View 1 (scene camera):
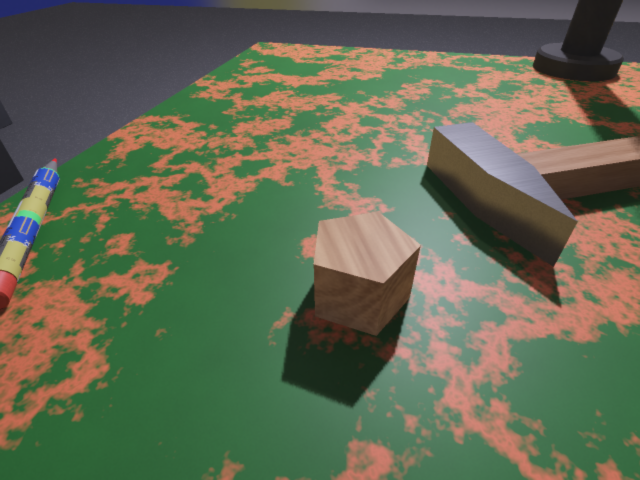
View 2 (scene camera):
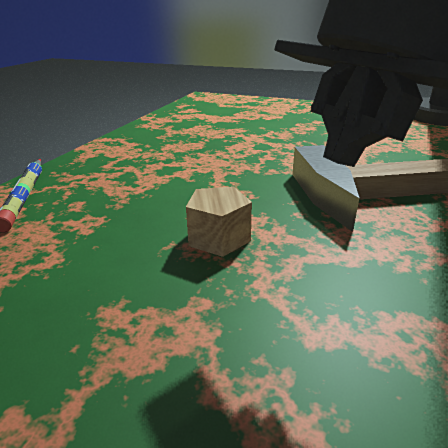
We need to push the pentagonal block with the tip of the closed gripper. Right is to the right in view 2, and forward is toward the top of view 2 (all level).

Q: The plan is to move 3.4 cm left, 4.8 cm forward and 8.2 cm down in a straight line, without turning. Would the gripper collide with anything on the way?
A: Yes.
